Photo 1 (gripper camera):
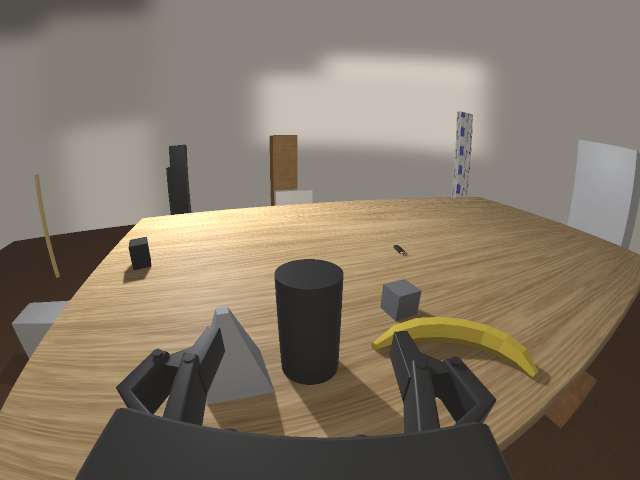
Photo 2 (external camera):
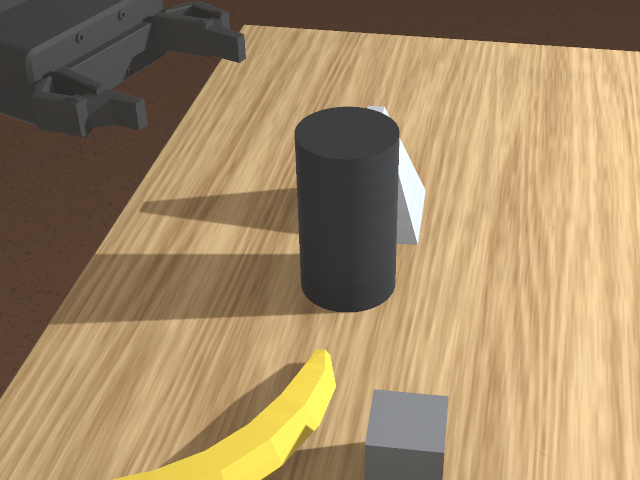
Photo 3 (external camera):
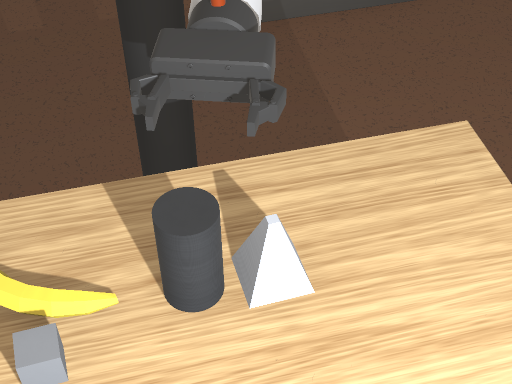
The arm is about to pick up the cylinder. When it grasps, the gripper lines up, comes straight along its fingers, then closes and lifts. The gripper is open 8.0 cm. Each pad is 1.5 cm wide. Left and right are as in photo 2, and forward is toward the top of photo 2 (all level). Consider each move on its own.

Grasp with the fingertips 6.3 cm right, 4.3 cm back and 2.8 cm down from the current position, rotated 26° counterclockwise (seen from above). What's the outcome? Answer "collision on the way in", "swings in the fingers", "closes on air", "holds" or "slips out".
slips out

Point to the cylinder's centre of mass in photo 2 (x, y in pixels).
(347, 210)

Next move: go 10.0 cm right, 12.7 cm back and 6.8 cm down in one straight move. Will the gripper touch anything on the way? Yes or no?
Yes

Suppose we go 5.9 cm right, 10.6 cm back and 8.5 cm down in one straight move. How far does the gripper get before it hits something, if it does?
About 9.3 cm
